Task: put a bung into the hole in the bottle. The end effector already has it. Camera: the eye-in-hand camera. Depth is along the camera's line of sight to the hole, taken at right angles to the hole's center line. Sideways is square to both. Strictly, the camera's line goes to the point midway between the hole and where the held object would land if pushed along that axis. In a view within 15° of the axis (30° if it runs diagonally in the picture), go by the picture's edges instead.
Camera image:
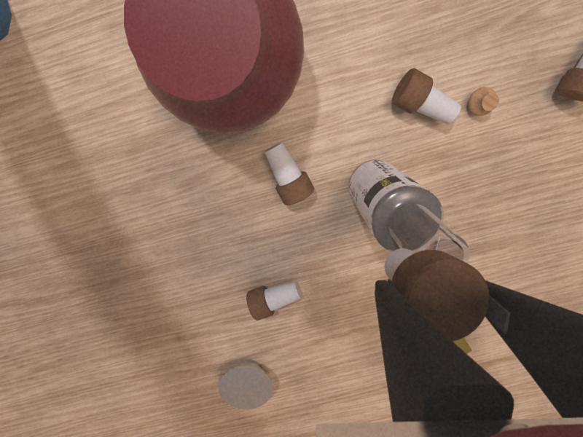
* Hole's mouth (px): [442, 258]
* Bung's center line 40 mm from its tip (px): [444, 299]
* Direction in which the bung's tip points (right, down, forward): [-0.02, -0.13, 0.99]
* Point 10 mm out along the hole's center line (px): [452, 269]
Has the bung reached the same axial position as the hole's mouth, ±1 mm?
No
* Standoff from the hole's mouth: 6.9 mm
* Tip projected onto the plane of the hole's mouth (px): [397, 258]
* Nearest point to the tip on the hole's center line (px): [449, 266]
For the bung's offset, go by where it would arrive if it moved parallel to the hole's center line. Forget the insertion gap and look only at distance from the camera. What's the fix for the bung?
Move it away from the camera.
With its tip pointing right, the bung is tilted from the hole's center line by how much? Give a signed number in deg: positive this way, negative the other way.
-8
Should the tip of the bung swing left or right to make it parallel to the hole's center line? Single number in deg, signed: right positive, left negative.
8
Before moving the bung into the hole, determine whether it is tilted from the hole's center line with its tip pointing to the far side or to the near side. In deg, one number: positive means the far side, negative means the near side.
10
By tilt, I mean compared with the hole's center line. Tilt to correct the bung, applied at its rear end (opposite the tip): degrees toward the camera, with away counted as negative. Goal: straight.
-10°
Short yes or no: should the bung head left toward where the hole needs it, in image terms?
No
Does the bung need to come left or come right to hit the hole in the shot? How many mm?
Right, 15.2 mm
